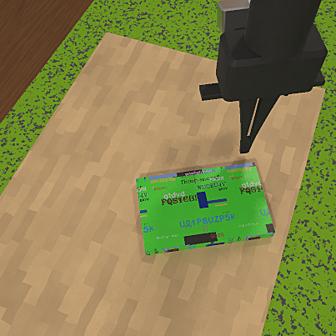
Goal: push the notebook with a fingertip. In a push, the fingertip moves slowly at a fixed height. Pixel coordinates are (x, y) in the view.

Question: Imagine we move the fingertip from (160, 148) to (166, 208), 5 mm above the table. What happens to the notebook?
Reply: It slides, and turns counterclockwise by about 25° (seen from above).

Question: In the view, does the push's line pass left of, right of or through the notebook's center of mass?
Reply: Left of it

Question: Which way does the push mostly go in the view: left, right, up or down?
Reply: down
